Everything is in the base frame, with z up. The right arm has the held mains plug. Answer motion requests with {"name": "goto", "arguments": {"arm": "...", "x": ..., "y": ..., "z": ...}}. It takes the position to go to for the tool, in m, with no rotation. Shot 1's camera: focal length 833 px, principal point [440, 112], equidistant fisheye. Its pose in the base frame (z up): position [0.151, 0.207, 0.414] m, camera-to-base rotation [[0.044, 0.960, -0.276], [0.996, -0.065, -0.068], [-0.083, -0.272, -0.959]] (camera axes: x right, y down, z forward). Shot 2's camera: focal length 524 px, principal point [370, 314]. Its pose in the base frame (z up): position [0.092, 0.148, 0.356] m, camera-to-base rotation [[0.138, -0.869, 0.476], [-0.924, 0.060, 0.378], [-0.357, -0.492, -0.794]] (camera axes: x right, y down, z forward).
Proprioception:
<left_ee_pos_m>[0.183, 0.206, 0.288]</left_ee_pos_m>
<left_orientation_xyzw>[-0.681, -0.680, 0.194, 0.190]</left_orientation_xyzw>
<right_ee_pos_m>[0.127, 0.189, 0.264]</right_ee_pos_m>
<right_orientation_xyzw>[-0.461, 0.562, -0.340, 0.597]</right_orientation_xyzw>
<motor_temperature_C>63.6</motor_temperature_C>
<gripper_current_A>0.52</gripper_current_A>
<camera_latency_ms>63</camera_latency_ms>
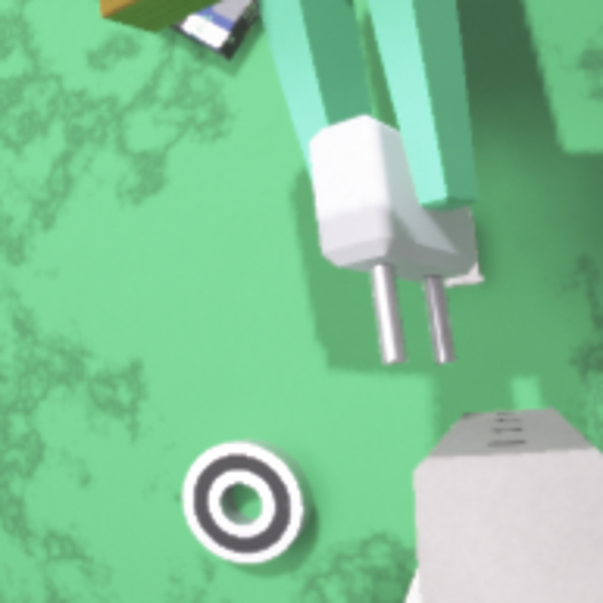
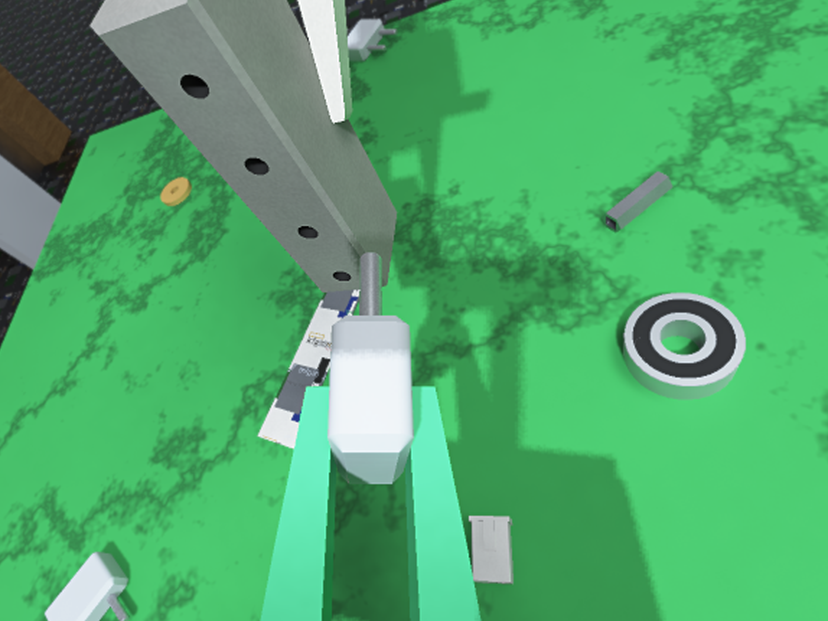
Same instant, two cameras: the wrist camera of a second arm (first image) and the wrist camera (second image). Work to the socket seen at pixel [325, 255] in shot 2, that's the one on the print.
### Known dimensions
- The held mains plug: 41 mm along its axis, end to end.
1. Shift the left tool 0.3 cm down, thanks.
{"name": "goto", "arguments": {"arm": "left", "x": 0.183, "y": 0.206, "z": 0.285}}

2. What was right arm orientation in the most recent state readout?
[-0.461, 0.562, -0.340, 0.597]

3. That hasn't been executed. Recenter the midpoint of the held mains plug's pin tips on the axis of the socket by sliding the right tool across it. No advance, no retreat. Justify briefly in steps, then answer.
Now at [0.127, 0.189, 0.264]
Move by [0.000, 0.014, -0.003]
x: 0.127 + 0.000 = 0.127
y: 0.189 + 0.014 = 0.203
z: 0.264 - 0.003 = 0.261
Answer: {"name": "goto", "arguments": {"arm": "right", "x": 0.127, "y": 0.203, "z": 0.261}}
